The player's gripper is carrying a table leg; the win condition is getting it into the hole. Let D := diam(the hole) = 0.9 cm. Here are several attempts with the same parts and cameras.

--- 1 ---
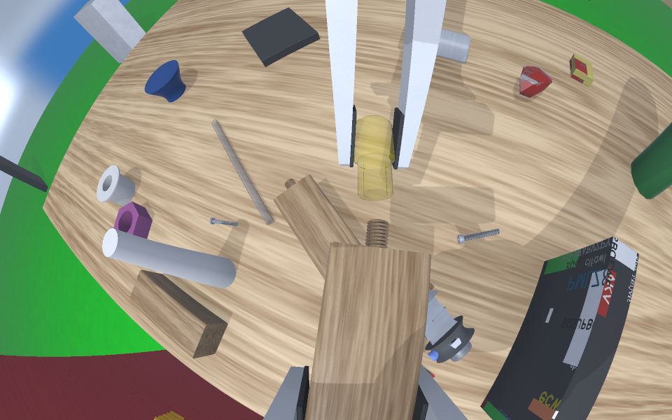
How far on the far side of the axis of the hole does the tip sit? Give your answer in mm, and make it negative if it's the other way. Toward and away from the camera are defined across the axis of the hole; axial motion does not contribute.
-3.0
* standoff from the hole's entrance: 11.7 mm

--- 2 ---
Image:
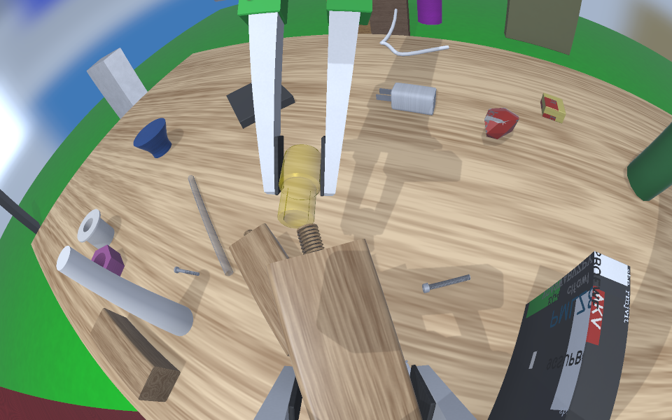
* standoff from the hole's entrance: 3.3 mm
